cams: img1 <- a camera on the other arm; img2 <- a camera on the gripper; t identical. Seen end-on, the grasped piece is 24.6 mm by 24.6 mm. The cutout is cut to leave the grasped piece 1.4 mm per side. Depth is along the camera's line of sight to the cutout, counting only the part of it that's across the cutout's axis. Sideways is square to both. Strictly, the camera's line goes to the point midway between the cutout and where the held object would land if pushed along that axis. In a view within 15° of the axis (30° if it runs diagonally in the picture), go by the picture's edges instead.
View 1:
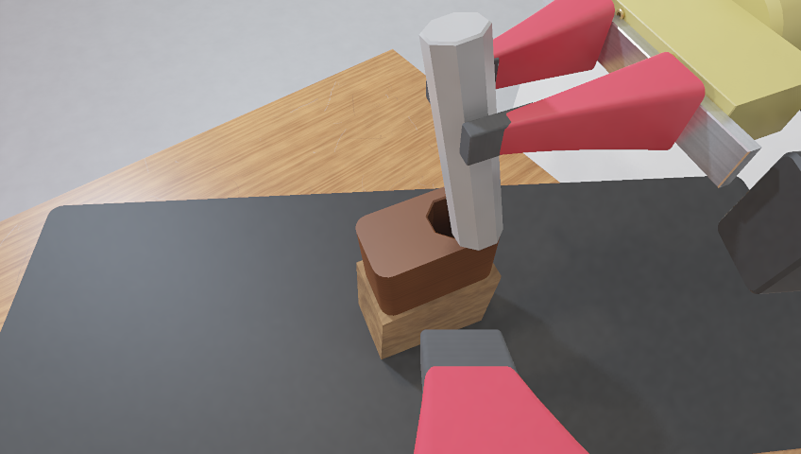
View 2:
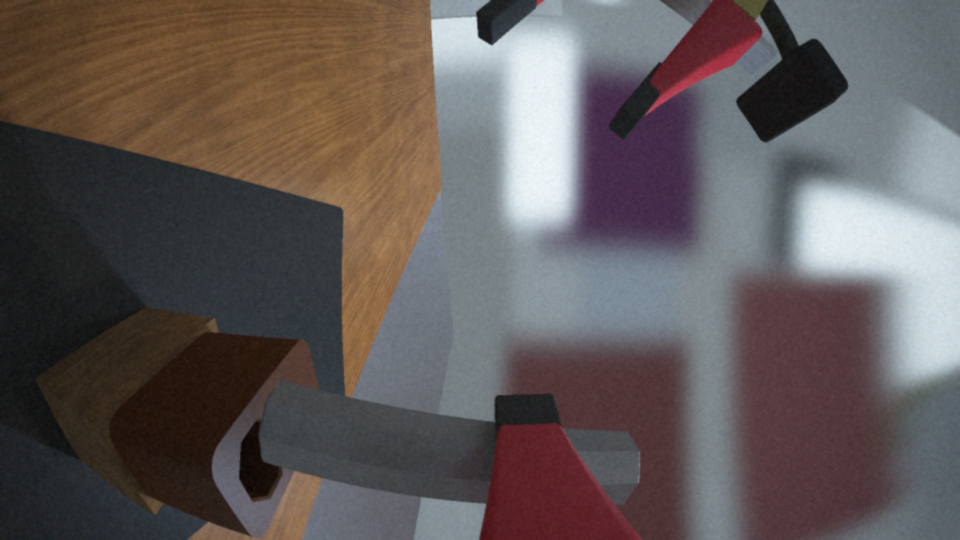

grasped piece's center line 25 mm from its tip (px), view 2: (354, 441)
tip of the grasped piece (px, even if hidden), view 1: (477, 232)
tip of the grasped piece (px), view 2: (274, 421)
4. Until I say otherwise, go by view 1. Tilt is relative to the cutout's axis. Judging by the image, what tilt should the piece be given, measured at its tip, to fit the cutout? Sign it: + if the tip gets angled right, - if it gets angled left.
-11°
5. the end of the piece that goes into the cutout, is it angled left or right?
right
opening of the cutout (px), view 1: (452, 215)
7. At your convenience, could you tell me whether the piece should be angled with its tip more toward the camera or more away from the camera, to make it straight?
Away
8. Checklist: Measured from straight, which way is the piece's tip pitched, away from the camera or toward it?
The tip is pitched 9° toward the camera.
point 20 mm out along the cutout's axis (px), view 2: (313, 470)
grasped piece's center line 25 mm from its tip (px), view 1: (473, 198)
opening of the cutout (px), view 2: (263, 460)
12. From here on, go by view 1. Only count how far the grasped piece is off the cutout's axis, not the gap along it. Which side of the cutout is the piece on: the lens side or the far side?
the lens side
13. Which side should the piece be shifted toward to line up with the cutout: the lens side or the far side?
the far side
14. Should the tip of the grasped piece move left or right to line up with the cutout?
left
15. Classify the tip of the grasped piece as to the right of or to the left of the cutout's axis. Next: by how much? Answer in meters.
right, 0.0147 m
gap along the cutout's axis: 0.0140 m
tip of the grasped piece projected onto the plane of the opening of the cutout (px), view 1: (475, 245)
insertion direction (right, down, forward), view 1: [0.04, 0.54, 0.84]
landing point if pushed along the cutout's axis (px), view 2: (237, 414)
